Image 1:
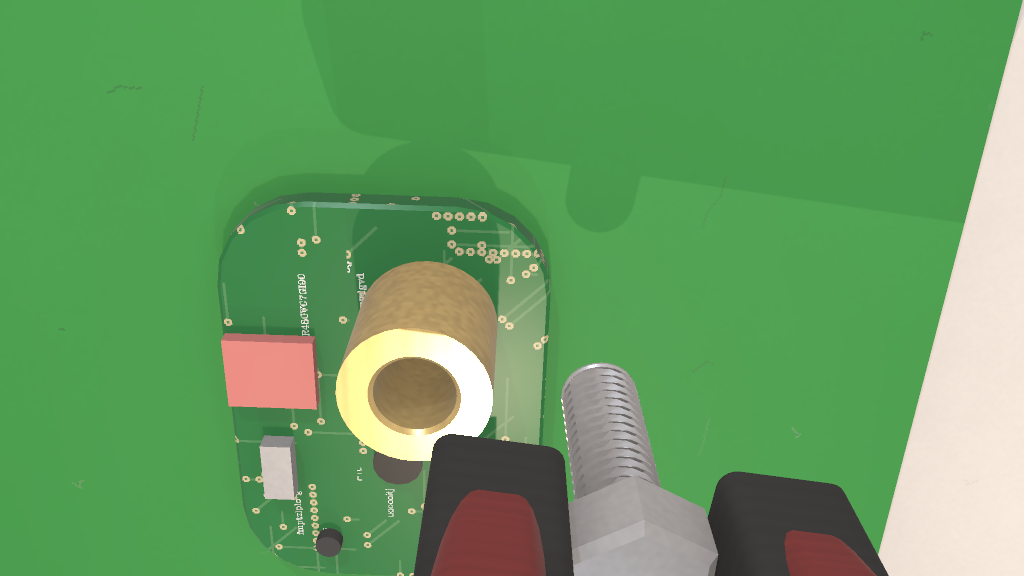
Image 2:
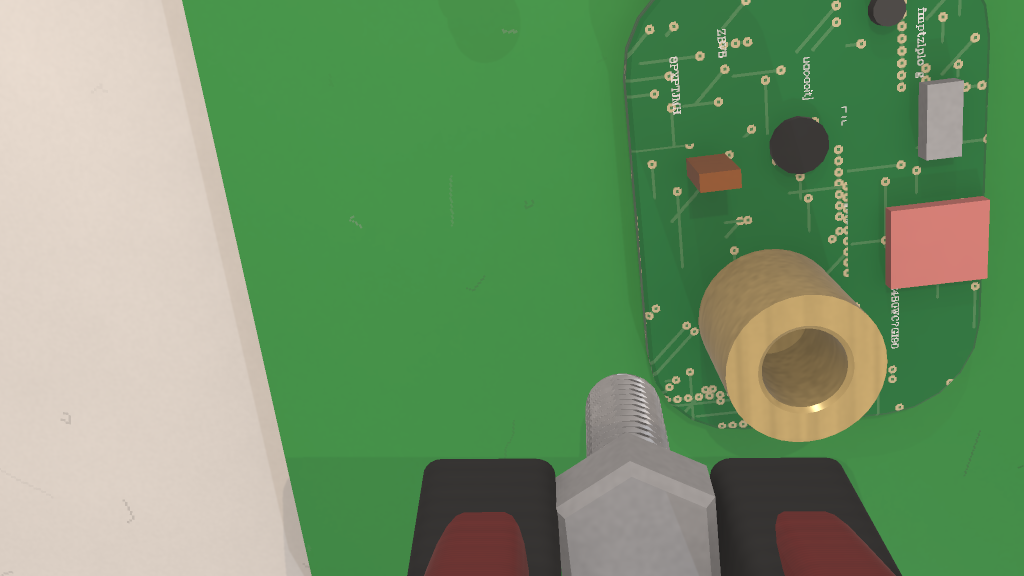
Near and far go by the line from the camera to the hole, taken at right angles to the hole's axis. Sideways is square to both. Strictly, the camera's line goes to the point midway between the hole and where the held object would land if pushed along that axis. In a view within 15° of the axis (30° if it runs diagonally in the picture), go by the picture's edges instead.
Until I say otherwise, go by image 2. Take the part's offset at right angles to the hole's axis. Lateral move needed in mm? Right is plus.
18.9 mm
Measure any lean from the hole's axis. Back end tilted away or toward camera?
toward
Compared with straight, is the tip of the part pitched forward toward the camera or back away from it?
The tip is pitched back away from the camera.
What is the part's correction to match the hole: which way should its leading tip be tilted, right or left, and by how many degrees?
Left, 1.9 degrees
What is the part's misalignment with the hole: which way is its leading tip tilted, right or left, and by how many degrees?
Right, 1.9 degrees
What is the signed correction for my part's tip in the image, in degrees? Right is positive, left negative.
-1.9°
